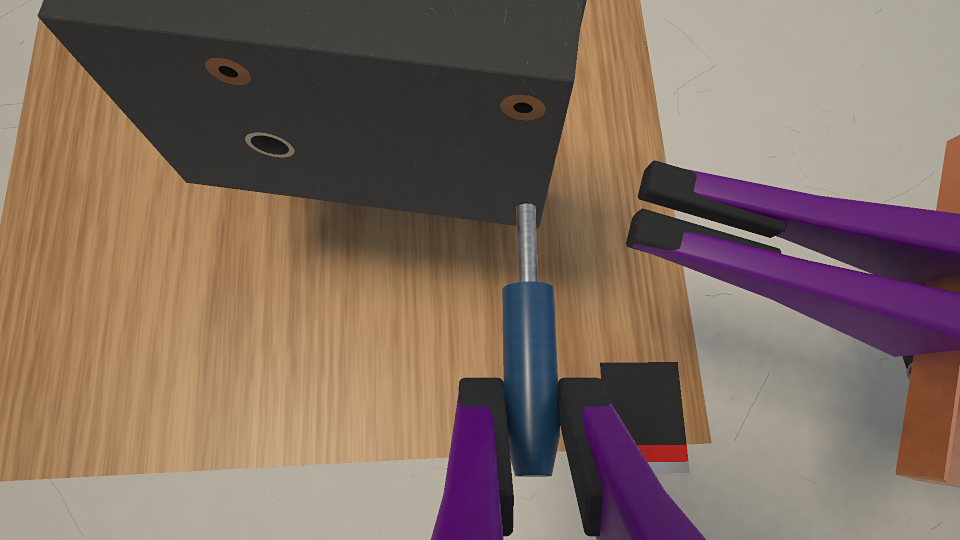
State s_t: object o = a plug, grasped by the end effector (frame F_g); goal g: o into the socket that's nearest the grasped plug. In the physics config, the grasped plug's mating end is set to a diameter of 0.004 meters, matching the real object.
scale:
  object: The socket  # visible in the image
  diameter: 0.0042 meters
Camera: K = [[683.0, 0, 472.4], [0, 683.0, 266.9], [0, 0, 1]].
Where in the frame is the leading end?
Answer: [525, 205]
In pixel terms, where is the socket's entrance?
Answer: [523, 107]
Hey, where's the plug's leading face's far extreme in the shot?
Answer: [525, 207]
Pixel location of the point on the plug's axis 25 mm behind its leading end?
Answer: [529, 324]
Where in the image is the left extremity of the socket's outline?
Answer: [513, 106]
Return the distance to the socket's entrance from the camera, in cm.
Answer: 15.0 cm
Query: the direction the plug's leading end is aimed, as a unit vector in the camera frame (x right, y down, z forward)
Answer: [0.00, -0.94, 0.33]
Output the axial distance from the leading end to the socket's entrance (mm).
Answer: 22.2
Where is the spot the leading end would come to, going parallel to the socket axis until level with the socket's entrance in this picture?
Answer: [537, 111]
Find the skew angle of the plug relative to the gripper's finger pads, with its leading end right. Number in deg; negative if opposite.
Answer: 0
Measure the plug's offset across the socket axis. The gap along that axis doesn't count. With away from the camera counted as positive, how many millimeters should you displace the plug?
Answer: -0.7 mm
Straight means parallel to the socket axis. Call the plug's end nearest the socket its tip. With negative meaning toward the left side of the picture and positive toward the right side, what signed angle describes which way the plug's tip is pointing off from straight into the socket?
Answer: -8°
